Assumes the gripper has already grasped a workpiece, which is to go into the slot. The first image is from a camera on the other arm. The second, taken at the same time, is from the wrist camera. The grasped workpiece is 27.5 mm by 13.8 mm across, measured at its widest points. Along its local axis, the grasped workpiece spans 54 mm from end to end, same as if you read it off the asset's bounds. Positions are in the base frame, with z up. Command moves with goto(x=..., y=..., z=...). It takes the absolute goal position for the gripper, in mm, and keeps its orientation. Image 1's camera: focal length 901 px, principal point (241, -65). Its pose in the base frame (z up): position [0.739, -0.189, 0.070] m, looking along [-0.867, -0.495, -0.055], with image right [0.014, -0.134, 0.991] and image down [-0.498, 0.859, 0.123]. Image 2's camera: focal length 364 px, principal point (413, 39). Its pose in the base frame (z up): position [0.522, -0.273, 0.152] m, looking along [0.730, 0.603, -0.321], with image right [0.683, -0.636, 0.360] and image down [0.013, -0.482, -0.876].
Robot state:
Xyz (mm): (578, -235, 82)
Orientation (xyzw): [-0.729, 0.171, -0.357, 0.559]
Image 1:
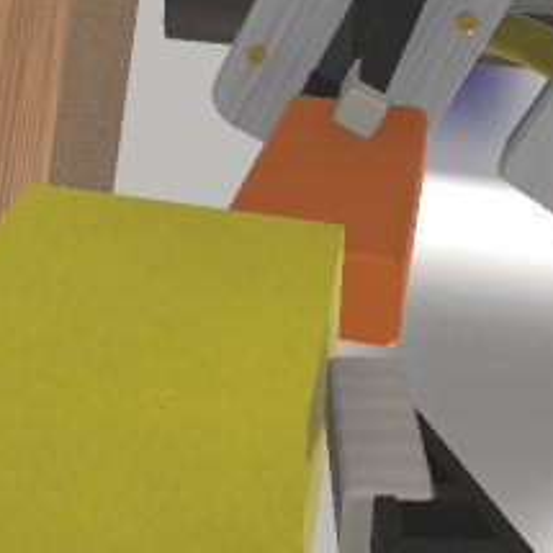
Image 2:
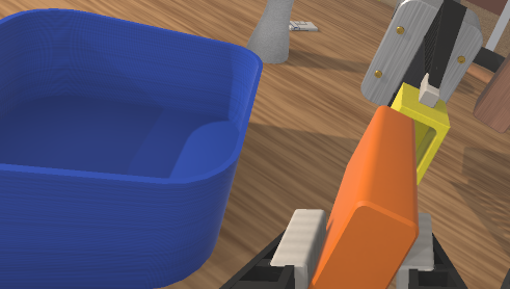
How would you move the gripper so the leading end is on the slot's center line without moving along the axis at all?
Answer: goto(x=586, y=-246, z=70)
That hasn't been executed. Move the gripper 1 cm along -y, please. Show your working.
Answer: Now at (578, -235, 82)
Move by (0, -10, 0)
x: 578 + 0 = 578
y: -235 - 10 = -245
z: 82 + 0 = 82
So: goto(x=578, y=-245, z=82)
